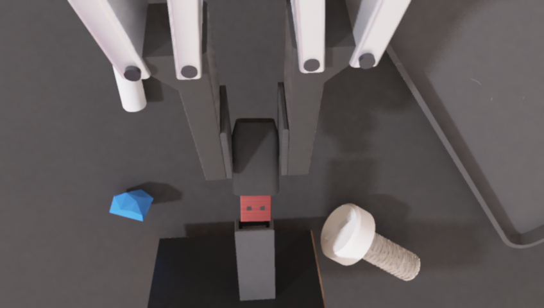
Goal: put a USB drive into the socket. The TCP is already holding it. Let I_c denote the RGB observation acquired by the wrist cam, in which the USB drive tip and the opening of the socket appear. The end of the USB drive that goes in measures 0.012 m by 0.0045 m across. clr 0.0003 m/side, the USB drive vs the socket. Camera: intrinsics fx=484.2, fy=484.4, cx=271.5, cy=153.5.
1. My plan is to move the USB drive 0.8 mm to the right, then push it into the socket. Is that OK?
Not yet. That move goes the wrong way. Tilt the USB drive's rear end 2.2° to the left and 18.5° toward the viewer, pivoting on its tip. Move the USB drive 0.8 mm to the left. Then guide it straight in.

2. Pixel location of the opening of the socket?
(254, 224)

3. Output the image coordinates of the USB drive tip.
(255, 219)

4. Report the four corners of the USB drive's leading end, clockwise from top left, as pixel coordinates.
(240, 217), (270, 216), (270, 221), (240, 221)

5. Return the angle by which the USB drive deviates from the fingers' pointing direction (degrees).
39.5°

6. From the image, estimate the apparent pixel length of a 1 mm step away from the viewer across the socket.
1.7

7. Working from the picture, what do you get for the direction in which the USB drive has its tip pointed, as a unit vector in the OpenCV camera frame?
[0.00, 0.96, 0.28]

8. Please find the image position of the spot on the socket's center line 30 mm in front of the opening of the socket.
(251, 164)

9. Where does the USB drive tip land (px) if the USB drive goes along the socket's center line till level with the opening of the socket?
(256, 224)

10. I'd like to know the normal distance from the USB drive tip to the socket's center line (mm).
0.8 mm
